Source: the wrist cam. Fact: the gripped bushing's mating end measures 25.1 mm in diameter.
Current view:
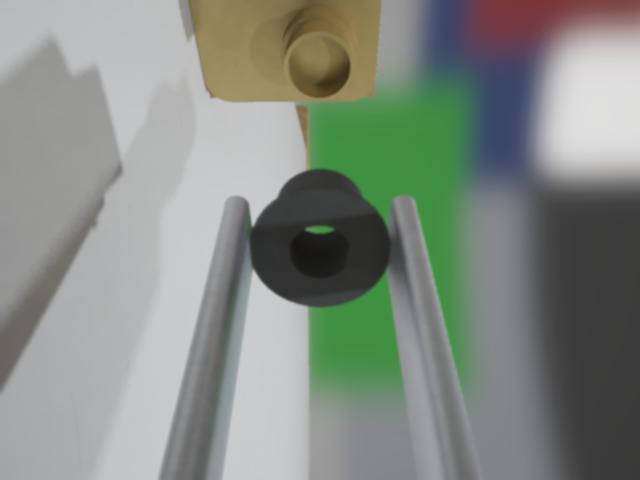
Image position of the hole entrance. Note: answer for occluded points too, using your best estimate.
(319, 68)

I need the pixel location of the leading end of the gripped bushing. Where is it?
(320, 210)

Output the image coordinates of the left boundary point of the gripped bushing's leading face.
(275, 210)

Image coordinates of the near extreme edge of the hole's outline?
(319, 36)

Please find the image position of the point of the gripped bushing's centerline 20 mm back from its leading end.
(320, 250)

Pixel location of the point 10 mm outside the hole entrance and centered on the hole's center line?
(319, 79)

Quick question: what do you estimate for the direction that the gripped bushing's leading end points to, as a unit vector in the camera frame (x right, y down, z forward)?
[0.00, -0.54, 0.84]

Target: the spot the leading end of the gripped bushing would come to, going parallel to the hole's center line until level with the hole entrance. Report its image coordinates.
(320, 81)

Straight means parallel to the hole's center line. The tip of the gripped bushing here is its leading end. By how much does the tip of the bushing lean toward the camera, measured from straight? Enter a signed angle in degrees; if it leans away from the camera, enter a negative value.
-11°

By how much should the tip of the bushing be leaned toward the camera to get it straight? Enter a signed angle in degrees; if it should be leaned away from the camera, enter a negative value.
11°

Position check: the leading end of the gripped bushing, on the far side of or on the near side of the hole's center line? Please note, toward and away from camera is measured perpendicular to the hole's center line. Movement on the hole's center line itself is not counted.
Far side

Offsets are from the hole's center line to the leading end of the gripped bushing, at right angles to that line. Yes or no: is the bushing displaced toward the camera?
No
